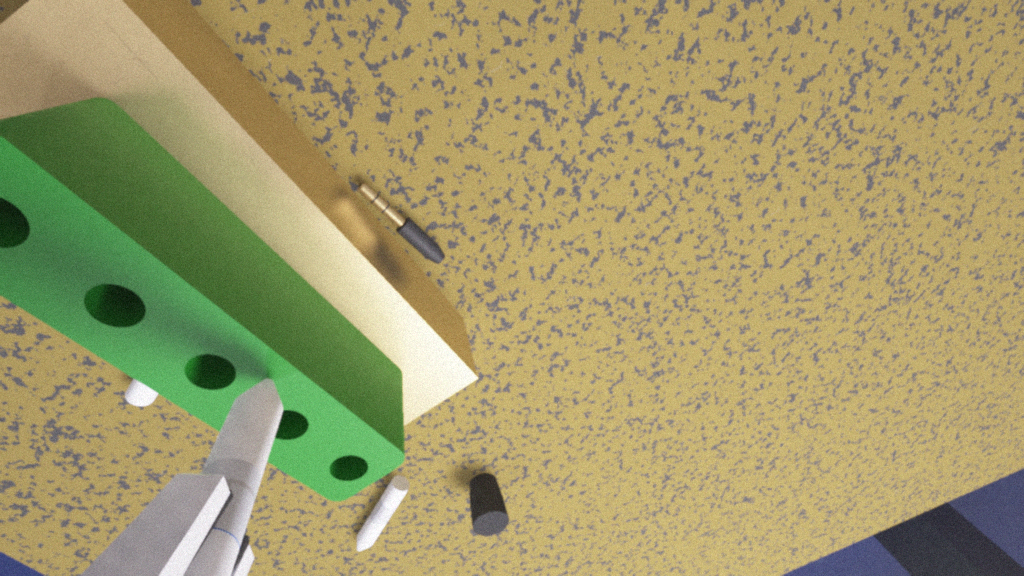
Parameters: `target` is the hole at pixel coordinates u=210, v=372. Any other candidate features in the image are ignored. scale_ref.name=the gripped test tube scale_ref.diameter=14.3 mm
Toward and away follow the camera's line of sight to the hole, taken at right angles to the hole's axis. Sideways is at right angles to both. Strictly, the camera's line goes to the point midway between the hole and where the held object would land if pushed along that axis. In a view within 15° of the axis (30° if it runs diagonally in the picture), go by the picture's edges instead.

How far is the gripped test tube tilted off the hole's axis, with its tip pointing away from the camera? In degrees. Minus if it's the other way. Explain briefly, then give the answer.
If it were straight, the gripped test tube would be seen about 41° from end-on
It's seen about 39° from end-on
Its back end leans 41 - 39 = 2° towards the camera, so its tip points away from the camera
So: 2
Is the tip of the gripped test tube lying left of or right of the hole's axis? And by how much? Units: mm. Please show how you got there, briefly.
Tip at [268, 382], hole at [210, 372]
Gap along the axis ≈ 2.1 mm
Pushed straight in, it lands at [269, 378]
Its miss has a component of 57.0 px right
Scale that way ≈ 3.31 px/mm
Offset = 57.0 / 3.31 = 17.2 mm
So: 17.2 mm right
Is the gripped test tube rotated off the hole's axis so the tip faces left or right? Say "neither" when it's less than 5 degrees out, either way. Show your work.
Tip at [268, 382]
50 mm back along its center line: [218, 509]
If it were straight, that would be at [221, 513]
The difference has a component of 4.4 px left
At about 4.48 px/mm, that's 4.4 / 4.48 = 1.0 mm
Its back end leans asin(1.0 / 50) = 1° that way, so its tip points right
So: neither
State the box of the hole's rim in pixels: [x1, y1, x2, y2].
[184, 354, 236, 389]
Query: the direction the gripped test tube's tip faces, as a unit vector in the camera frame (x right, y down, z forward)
[-0.22, -0.45, 0.86]
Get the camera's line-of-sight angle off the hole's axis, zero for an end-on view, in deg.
41
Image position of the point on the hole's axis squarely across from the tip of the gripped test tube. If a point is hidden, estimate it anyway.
[208, 376]
